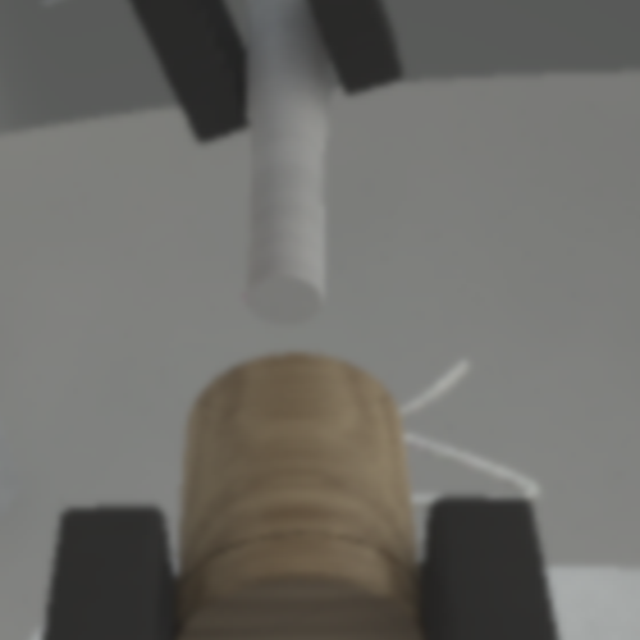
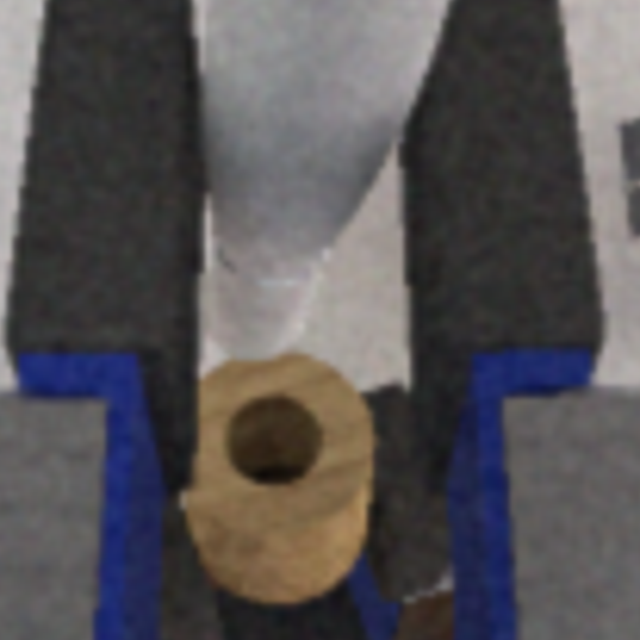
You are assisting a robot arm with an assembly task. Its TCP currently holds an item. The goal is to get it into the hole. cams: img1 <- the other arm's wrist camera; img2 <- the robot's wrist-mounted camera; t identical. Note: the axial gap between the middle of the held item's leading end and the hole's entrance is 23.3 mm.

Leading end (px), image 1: [284, 301]
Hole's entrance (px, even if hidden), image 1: [294, 436]
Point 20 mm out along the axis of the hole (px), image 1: [290, 302]
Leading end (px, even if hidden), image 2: [252, 314]
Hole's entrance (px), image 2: [273, 440]
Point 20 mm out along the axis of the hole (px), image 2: [268, 352]
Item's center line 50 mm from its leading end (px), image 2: [313, 55]
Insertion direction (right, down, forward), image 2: [0.01, 0.57, 0.82]
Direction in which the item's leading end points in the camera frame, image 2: [-0.08, 0.40, 0.91]
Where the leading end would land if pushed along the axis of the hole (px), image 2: [260, 421]
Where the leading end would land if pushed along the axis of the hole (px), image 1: [288, 454]
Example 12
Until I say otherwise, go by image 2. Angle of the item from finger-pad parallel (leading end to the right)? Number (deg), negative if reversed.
-6
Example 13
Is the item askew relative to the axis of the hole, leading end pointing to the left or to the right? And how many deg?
Left, 5°
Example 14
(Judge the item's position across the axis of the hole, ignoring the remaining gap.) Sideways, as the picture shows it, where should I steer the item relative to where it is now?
Further right
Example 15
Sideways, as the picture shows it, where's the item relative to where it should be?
Too far left
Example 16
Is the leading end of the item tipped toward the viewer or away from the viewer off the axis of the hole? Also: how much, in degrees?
Away, 11°
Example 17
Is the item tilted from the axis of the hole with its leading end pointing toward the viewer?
No
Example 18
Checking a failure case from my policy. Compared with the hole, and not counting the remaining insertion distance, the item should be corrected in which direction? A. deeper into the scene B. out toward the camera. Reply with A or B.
B
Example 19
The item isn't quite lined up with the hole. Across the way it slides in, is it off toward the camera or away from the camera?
away
